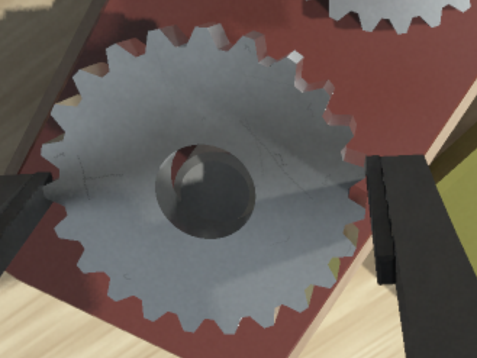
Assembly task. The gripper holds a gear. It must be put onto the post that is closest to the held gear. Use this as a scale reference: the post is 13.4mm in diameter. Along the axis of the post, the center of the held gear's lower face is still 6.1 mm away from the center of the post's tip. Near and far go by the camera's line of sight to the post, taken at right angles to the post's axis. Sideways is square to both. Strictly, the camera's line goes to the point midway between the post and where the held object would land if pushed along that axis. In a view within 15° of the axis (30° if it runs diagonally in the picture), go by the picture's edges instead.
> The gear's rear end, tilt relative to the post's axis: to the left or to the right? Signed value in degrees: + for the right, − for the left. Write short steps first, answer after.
Leading end at [218, 178]
10 mm back along its center line: [200, 198]
If it were straight, that would be at [206, 198]
The difference has a component of 5.3 px to the left
At about 7.49 px/mm, that's 5.3 / 7.49 = 0.7 mm
Its rear end leans asin(0.7 / 10) = 4° that way, so its leading end points to the right
So: -4

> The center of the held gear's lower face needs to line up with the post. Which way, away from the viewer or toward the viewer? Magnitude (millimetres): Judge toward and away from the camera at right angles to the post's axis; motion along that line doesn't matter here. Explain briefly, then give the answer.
Leading end at [218, 178], post at [215, 193]
Gap along the axis ≈ 6.1 mm
Pushed straight on, it lands at [223, 167]
Its miss has a component of 27.6 px toward the viewer
Scale that way ≈ 5.89 px/mm
Offset = 27.6 / 5.89 = 4.7 mm
So: Away, 4.7 mm

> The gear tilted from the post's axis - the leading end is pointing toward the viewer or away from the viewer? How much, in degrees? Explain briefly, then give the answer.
Leading end at [218, 178]
10 mm back along its center line: [200, 198]
If it were straight, that would be at [206, 198]
The difference has a component of 3.0 px away from the viewer
At about 6.76 px/mm, that's 3.0 / 6.76 = 0.4 mm
Its rear end leans asin(0.4 / 10) = 2° that way, so its leading end points toward the viewer
So: Toward, 2°
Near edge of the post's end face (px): [230, 165]
